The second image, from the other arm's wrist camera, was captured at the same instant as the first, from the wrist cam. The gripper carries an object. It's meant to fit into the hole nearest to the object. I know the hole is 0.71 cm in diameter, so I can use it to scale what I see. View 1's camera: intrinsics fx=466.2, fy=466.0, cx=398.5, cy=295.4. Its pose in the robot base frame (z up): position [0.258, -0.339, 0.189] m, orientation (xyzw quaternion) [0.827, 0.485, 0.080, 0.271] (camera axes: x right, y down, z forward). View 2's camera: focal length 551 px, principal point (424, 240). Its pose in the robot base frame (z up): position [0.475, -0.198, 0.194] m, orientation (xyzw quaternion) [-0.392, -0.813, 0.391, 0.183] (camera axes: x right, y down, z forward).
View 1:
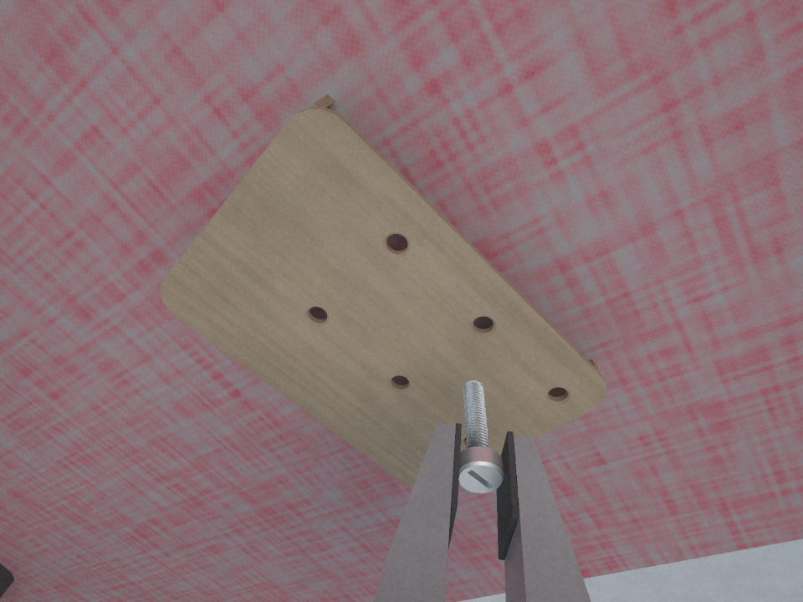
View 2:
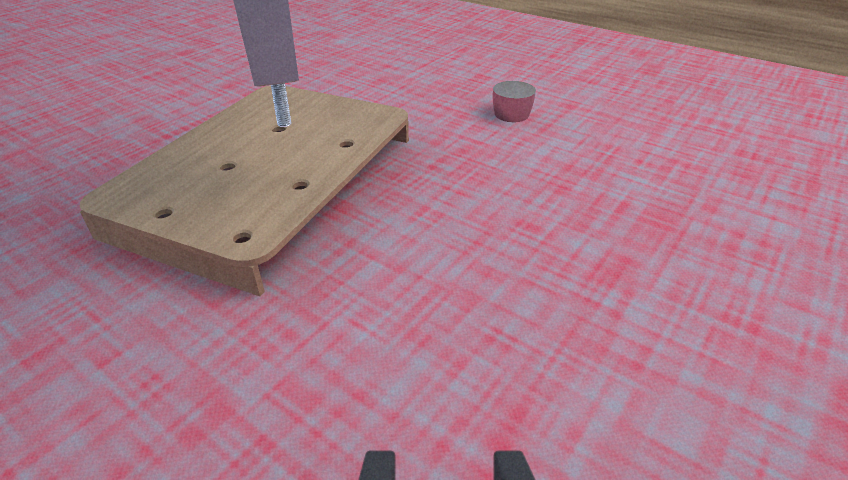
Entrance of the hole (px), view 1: (483, 326)
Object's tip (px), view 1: (473, 387)
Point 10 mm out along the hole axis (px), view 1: (484, 344)
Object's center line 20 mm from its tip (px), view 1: (477, 440)
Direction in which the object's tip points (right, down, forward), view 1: [0.08, -0.52, 0.85]
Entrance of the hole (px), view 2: (299, 184)
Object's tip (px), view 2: (284, 123)
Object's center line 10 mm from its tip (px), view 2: (280, 102)
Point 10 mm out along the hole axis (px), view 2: (296, 165)
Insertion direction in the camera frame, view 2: [0.01, 0.78, 0.63]
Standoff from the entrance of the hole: 29.2 mm
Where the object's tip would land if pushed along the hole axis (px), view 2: (295, 181)
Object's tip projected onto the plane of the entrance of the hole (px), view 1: (472, 329)
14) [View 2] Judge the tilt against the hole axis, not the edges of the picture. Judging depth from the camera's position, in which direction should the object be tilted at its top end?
Away from the camera's position
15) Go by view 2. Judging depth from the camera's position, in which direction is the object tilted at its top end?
Toward the camera's position
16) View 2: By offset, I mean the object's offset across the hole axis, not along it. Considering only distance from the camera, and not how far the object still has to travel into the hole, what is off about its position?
It is too far from the camera
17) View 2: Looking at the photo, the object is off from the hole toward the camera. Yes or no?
No
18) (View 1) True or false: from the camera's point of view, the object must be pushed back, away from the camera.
False
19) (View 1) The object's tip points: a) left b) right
a
